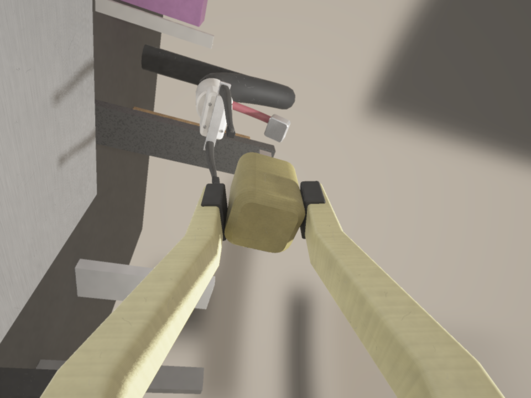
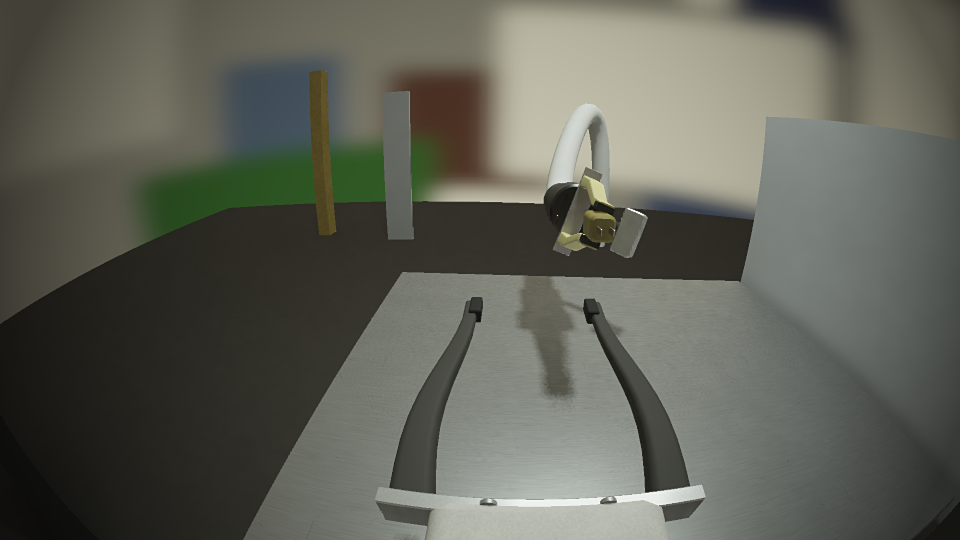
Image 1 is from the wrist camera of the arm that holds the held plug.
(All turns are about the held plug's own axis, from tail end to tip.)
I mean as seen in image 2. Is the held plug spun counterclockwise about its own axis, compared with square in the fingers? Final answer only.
Yes
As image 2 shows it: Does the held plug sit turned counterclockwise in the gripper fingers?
Yes
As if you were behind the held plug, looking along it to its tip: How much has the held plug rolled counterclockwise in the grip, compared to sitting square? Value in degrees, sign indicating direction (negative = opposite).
-19
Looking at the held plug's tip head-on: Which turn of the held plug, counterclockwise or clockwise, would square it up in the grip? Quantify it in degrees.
Clockwise, 19°
